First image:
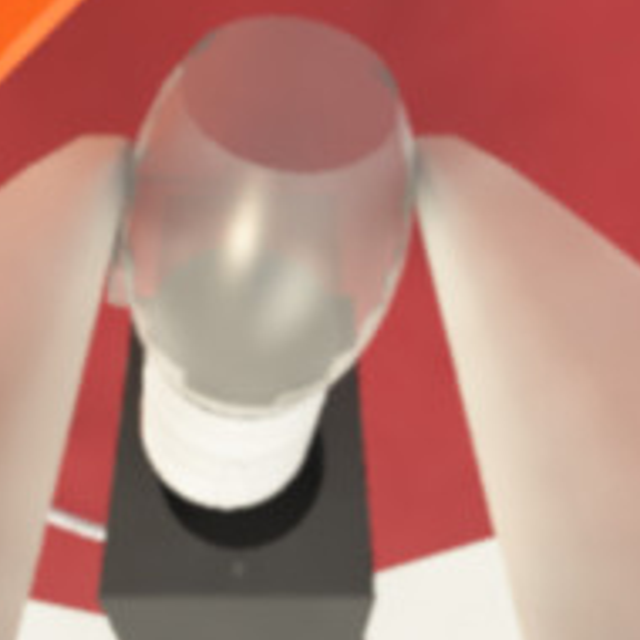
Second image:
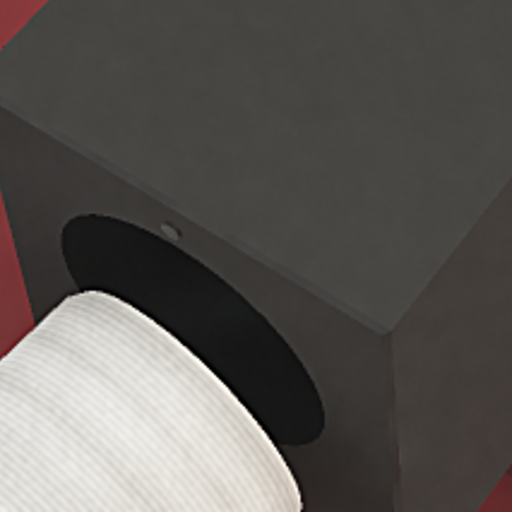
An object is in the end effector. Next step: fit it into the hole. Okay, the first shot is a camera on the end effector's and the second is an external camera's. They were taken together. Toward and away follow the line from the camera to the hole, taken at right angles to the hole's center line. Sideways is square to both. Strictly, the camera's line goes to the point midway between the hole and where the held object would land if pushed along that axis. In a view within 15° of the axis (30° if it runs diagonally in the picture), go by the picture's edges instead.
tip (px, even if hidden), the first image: (226, 421)
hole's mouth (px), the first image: (241, 455)
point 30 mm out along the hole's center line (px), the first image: (237, 381)
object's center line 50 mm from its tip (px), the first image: (256, 262)
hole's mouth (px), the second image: (190, 332)
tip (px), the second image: (188, 405)
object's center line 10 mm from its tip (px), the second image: (111, 483)
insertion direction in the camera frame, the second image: [0.55, -0.64, 0.54]
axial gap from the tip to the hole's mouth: 4.5 mm
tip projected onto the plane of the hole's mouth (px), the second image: (218, 369)
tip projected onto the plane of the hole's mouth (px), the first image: (226, 431)
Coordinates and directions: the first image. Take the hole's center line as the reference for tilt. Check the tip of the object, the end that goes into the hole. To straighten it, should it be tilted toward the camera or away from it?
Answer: Away from it
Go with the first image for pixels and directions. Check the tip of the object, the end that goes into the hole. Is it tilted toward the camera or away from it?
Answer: Toward the camera
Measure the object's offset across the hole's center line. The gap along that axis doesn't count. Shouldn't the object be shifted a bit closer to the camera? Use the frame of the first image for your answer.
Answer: Yes
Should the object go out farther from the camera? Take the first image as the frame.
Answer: No
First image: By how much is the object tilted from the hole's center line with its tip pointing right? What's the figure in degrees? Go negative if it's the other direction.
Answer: -7
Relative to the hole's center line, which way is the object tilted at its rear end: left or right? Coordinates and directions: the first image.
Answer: right
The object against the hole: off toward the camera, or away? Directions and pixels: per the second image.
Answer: away
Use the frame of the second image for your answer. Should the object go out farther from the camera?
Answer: No
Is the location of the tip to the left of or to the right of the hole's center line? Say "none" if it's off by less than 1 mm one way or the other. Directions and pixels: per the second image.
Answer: right
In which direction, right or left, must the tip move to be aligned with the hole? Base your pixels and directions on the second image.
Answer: left
